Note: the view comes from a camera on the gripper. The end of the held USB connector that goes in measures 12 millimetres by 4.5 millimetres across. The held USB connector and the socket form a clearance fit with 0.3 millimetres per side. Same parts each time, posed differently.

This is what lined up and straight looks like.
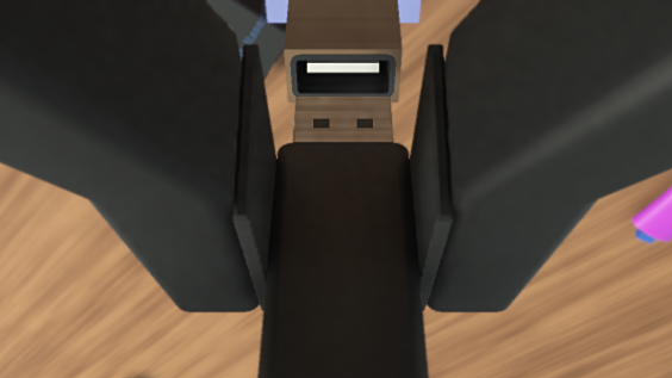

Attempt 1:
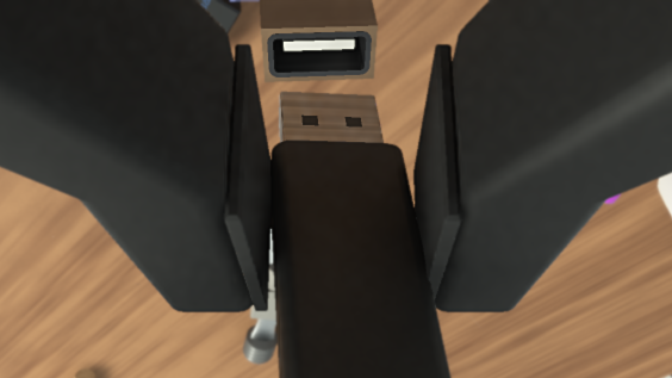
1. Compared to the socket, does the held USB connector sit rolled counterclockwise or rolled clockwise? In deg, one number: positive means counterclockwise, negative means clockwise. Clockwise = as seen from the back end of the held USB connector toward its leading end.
-5
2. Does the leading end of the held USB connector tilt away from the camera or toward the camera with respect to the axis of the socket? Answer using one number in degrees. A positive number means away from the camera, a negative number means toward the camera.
0
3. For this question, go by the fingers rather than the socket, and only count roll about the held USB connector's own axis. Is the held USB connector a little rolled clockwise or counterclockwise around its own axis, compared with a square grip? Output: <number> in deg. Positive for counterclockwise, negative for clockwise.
-7
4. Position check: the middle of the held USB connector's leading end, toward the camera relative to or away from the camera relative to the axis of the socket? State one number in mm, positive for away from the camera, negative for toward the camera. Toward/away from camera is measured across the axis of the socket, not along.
0
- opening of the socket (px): [319, 54]
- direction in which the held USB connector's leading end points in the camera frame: [-0.10, -0.82, 0.56]

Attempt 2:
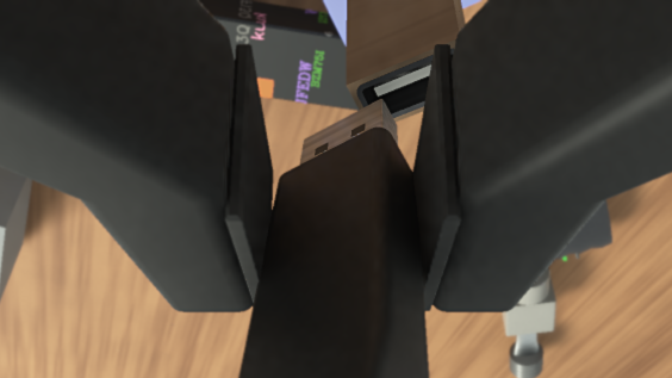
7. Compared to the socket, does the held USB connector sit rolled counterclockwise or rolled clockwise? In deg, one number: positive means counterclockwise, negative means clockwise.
5
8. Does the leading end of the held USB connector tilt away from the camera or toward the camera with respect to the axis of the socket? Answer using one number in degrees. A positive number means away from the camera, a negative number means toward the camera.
9
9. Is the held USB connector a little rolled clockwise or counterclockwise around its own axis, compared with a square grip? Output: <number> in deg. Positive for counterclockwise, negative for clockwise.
30
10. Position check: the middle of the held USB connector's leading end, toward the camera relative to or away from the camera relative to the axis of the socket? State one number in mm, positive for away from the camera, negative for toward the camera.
4
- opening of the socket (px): [412, 87]
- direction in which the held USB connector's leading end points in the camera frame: [0.04, -0.70, 0.72]
